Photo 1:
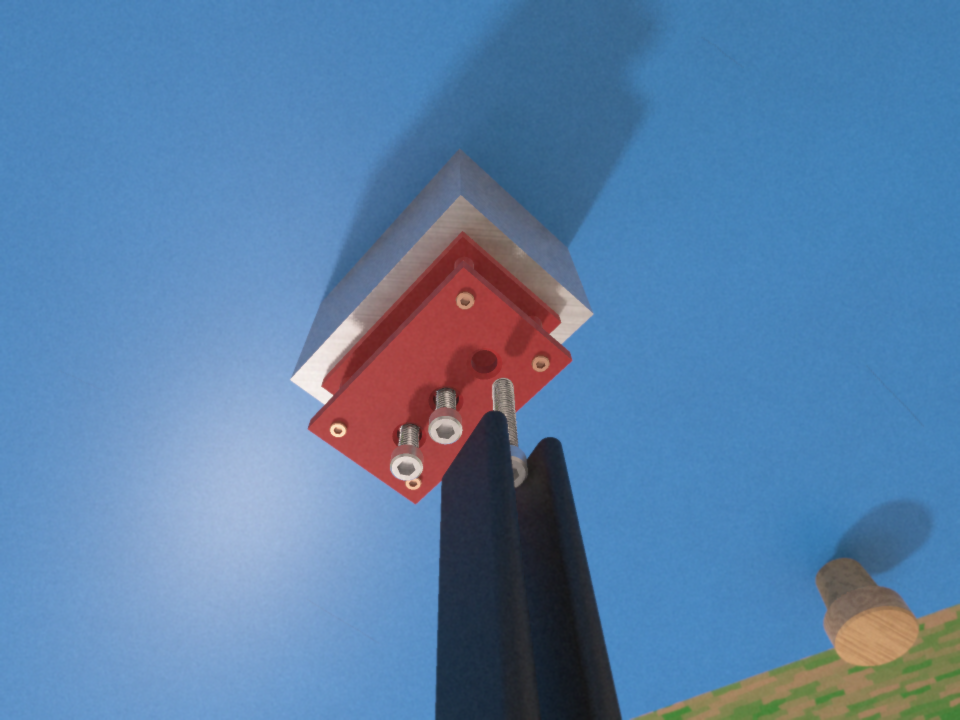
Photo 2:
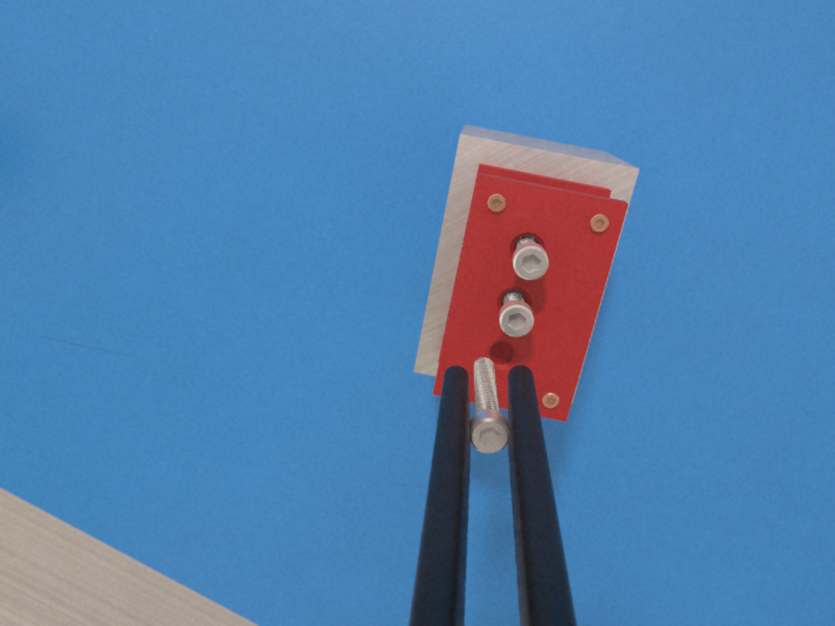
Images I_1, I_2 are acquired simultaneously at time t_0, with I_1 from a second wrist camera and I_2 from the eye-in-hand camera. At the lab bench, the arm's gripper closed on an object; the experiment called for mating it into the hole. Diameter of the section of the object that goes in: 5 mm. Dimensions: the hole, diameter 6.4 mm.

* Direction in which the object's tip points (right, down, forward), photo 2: [0.06, -0.31, 0.95]
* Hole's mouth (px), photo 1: (484, 364)
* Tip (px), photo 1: (502, 386)
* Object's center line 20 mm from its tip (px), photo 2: (486, 402)
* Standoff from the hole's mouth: 7.1 mm
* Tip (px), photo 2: (483, 366)

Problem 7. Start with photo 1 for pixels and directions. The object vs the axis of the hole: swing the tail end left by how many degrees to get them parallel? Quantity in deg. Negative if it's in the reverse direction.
-2
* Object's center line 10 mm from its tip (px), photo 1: (504, 408)

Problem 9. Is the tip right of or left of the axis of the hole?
Right

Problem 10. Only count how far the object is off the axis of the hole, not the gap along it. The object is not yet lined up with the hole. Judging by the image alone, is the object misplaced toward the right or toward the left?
Toward the right
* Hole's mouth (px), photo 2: (501, 354)
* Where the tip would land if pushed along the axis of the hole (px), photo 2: (483, 355)
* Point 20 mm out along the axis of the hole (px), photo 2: (504, 388)

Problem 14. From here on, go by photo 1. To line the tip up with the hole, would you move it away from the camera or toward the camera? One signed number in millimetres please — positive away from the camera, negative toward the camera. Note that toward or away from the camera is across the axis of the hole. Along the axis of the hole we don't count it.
-2.5

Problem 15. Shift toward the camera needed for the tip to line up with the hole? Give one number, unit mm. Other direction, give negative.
2.5
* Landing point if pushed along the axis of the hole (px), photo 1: (501, 371)
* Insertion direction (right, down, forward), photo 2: [0.09, -0.31, 0.95]
